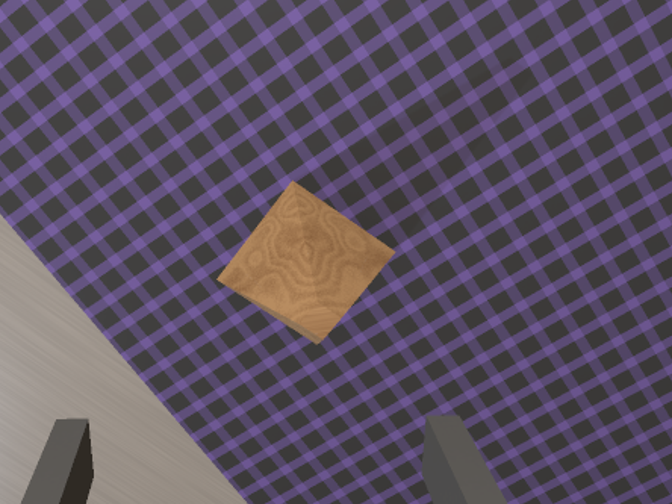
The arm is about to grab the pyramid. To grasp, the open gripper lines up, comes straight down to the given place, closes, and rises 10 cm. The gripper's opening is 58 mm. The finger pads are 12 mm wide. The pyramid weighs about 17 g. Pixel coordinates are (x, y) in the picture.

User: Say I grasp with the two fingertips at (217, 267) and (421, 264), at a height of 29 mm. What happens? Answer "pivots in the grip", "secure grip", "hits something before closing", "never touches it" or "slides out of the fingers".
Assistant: slides out of the fingers
